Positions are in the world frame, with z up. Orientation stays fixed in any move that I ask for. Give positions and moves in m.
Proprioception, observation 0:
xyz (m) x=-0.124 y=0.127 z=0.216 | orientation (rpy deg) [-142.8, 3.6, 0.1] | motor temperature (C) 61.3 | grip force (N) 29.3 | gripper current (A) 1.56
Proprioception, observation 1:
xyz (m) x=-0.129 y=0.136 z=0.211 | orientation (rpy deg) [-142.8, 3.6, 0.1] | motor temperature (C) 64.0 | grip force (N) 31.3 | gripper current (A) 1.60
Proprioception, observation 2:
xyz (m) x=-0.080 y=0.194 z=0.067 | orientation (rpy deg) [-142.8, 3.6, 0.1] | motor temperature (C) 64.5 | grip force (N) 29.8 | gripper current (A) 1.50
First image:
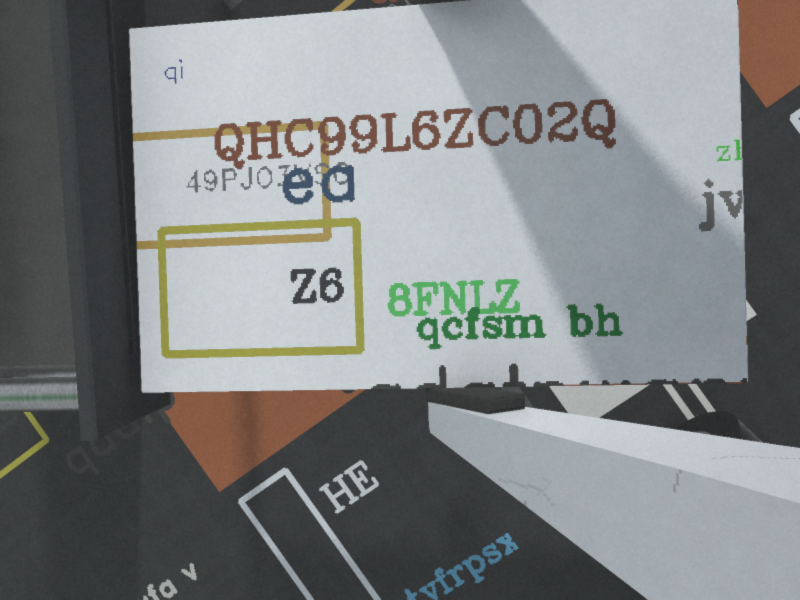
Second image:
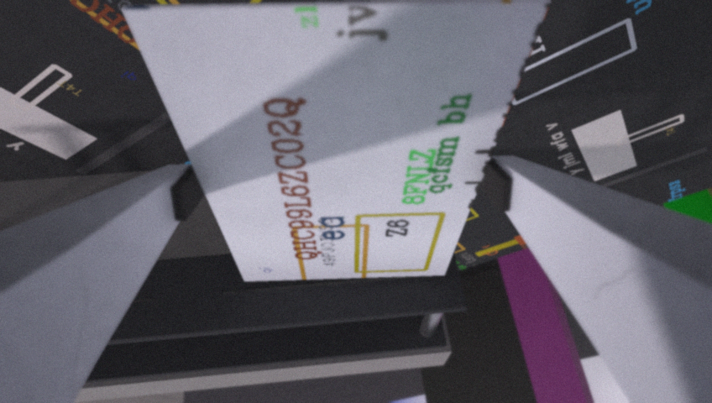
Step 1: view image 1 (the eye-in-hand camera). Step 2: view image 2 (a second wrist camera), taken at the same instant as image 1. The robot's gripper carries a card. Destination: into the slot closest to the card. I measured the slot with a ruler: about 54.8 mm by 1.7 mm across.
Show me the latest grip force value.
29.8 N

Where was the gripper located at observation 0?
x=-0.124 y=0.127 z=0.216

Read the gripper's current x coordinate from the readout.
-0.080 m
